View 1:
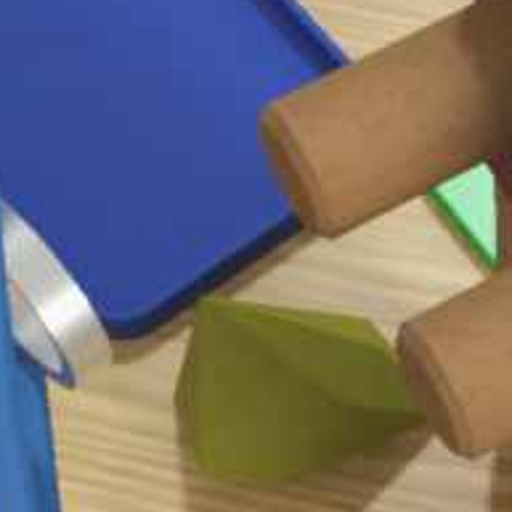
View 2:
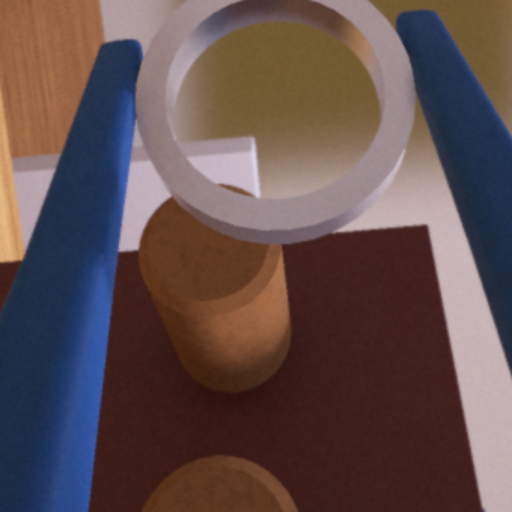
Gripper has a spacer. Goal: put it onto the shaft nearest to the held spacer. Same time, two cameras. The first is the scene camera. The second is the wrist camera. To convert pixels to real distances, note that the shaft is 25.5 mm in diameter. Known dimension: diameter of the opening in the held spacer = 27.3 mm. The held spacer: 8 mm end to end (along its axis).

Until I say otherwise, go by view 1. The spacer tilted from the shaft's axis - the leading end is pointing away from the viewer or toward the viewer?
away

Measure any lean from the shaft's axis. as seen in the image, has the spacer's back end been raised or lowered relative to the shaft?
it's been lowered.

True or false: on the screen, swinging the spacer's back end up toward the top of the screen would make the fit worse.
False

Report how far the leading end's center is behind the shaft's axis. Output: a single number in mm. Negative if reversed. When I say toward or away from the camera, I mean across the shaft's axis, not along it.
-14

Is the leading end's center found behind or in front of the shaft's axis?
in front
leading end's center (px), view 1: x=44, y=276
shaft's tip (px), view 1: x=288, y=178
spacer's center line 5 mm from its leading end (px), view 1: x=20, y=295
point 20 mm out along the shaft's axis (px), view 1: x=183, y=230
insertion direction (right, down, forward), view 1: [0.87, -0.45, 0.20]
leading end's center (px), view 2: x=276, y=113
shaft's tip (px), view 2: x=208, y=242
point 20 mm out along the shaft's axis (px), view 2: x=193, y=188
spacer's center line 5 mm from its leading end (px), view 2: x=275, y=99
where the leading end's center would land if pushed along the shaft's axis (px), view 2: x=290, y=255
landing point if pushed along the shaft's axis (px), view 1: x=293, y=152

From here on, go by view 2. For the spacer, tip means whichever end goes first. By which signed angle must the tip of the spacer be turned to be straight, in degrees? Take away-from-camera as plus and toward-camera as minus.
-12.0°

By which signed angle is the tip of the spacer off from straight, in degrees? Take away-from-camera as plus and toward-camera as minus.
+12.0°
